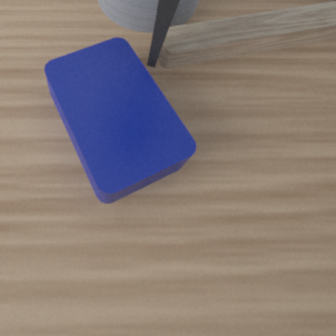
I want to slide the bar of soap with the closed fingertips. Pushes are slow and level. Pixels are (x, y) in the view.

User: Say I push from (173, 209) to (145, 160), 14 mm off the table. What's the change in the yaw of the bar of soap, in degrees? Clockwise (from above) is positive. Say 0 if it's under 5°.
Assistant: 0
